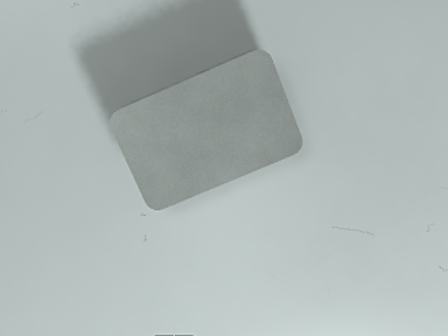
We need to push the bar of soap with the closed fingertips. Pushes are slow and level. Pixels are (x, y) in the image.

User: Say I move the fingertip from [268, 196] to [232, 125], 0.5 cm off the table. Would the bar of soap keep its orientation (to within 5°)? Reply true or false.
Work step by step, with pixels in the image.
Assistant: In the image, it goes mostly up.
The center of mass is at [205, 129].
The push's line passes right of the center of mass.
Pushing up, right of the center of mass, turns it counterclockwise.
Answer: false
